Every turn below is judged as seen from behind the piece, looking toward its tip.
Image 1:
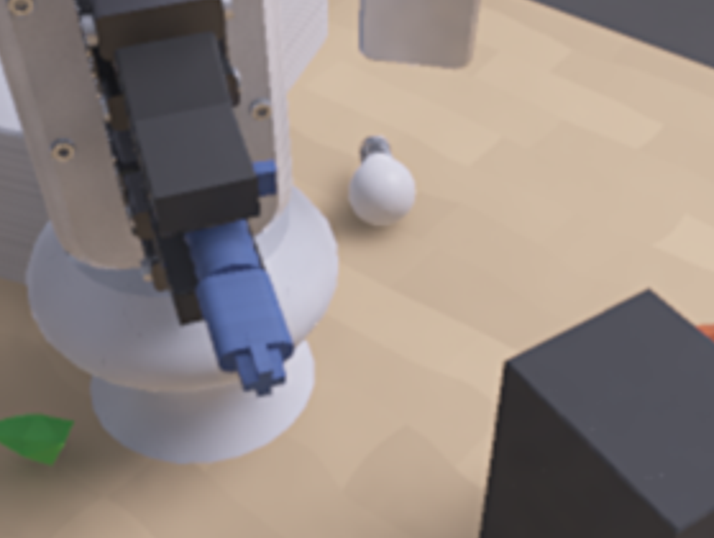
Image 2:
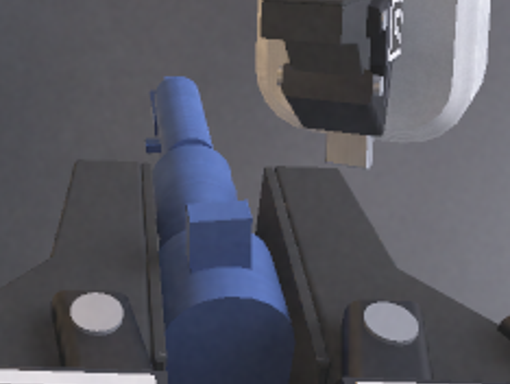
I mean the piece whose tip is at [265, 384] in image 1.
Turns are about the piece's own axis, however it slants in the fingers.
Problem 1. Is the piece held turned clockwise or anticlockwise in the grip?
Anticlockwise
